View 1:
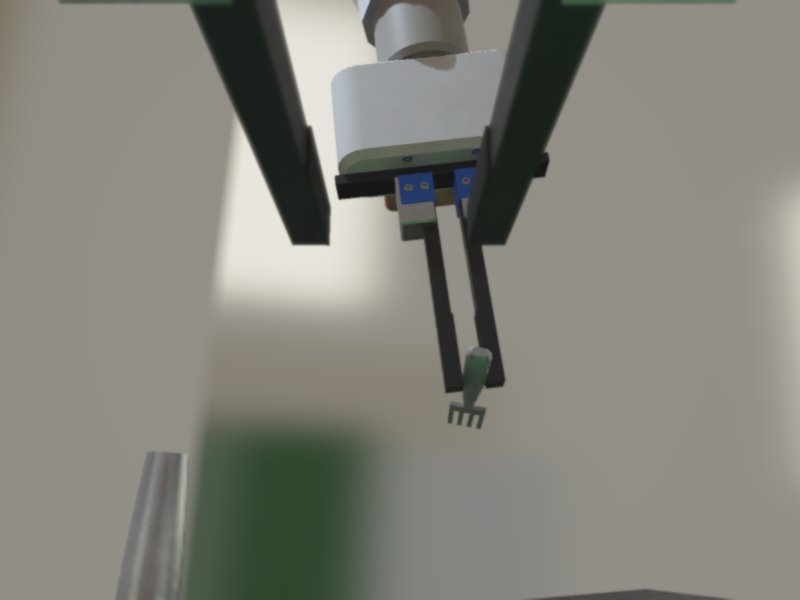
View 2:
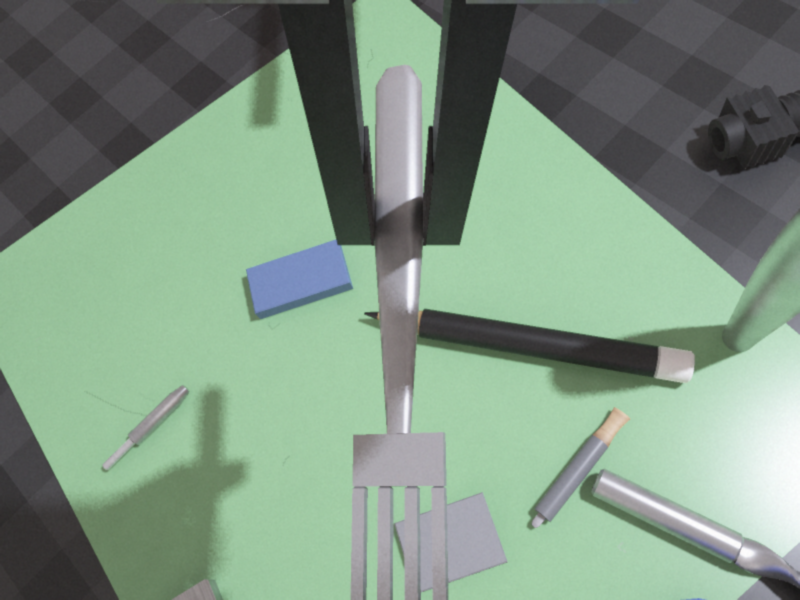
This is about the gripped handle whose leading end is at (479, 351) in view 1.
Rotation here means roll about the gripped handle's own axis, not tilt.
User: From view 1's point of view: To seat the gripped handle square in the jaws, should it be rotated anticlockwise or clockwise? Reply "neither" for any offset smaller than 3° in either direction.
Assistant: anticlockwise

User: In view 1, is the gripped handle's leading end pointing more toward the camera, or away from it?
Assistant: toward

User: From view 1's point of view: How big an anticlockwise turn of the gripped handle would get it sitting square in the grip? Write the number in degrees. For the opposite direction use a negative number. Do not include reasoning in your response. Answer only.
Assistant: 18

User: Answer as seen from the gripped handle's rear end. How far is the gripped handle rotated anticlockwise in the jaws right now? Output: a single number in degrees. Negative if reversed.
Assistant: 18

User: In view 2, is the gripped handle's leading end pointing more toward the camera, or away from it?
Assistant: away
